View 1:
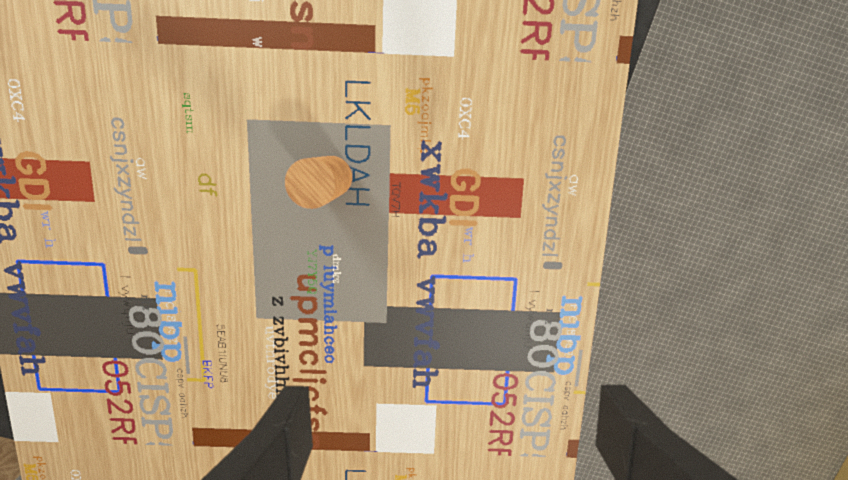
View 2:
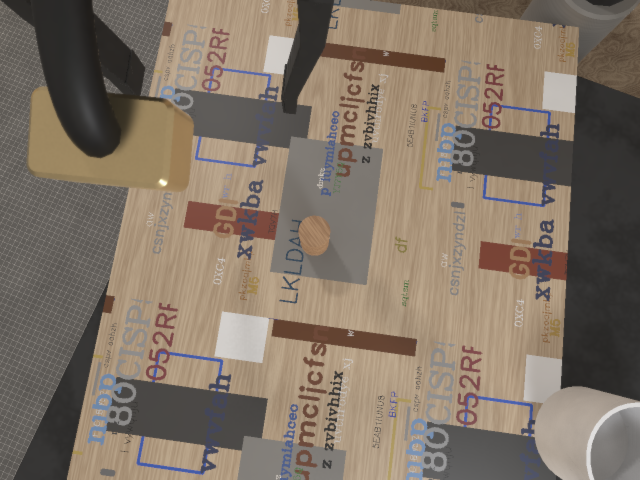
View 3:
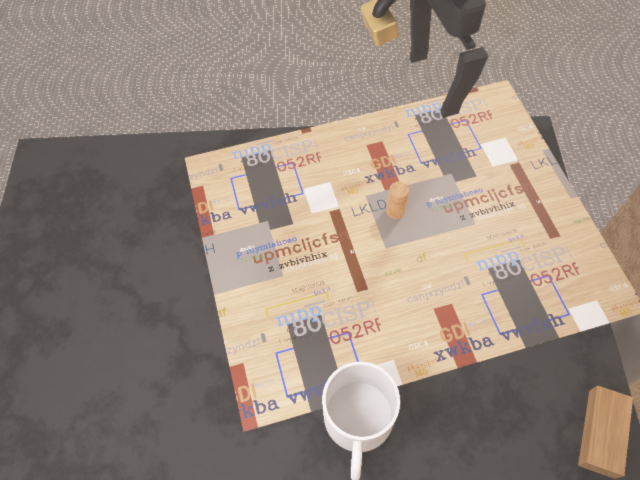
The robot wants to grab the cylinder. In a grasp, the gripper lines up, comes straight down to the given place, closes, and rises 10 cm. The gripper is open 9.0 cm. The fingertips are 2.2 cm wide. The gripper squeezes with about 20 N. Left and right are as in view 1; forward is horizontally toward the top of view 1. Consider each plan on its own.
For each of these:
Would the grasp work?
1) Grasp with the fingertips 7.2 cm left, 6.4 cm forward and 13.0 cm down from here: Yes
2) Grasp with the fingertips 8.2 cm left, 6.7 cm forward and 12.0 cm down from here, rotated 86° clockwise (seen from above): Yes
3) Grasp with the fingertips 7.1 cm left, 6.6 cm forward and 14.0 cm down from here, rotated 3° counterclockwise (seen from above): Yes
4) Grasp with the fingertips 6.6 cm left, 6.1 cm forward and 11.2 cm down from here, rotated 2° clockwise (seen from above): Yes
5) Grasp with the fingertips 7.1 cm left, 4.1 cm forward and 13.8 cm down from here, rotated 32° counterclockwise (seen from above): No
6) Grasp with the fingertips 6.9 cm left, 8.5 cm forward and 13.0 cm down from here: No
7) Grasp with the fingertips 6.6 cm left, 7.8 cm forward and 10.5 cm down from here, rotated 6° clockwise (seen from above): No
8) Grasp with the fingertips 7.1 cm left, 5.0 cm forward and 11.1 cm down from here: Yes
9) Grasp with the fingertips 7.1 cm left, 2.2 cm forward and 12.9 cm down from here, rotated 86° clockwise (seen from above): No
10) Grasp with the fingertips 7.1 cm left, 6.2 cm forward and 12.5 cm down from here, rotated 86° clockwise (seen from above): Yes
